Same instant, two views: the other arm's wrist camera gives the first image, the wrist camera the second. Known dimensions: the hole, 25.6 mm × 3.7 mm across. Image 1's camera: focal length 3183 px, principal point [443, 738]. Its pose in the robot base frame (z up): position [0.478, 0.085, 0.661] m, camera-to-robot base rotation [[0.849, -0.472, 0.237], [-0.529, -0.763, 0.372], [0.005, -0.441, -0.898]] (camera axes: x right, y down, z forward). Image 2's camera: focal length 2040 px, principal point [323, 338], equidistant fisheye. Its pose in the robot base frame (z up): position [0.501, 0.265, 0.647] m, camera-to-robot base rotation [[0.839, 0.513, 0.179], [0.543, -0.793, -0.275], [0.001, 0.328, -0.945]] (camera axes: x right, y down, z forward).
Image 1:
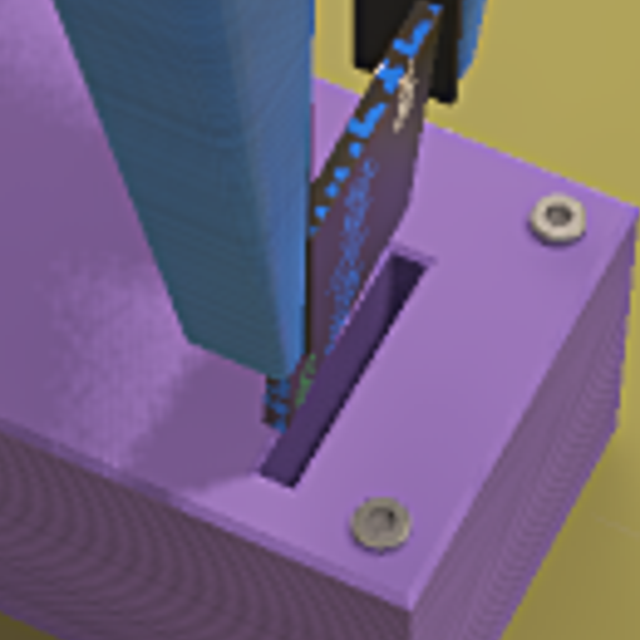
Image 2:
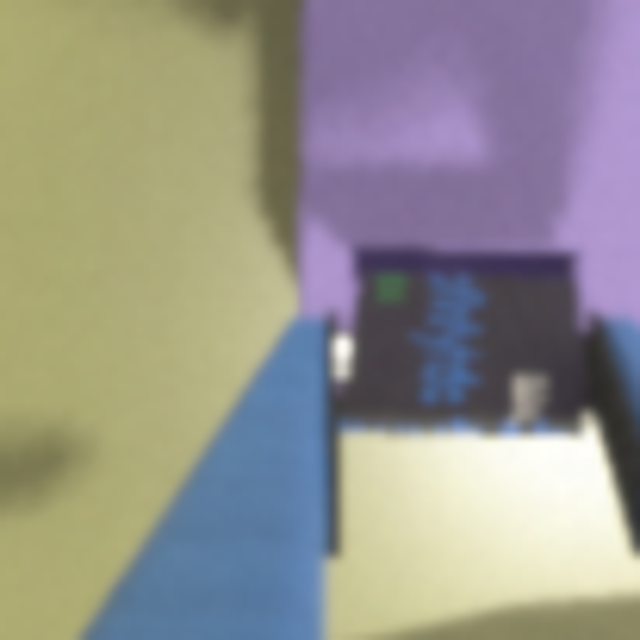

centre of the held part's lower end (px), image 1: [336, 313]
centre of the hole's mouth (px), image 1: [343, 364]
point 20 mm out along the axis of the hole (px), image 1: [337, 229]
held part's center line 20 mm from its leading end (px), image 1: [351, 200]
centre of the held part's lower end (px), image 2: [468, 283]
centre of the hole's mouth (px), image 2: [463, 267]
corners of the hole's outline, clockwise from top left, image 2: [351, 249], [577, 254], [575, 285], [350, 280]
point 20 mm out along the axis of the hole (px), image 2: [476, 324]
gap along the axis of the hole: 7 mm
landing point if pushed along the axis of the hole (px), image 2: [464, 263]
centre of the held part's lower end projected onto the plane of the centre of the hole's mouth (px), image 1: [338, 362]

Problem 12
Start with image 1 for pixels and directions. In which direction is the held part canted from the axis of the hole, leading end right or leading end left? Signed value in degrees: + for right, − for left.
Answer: -4.5

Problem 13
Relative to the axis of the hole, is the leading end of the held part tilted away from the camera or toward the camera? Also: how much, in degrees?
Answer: 7.8° away

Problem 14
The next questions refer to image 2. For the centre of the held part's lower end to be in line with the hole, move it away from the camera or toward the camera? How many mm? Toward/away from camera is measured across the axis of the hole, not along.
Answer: 0 mm
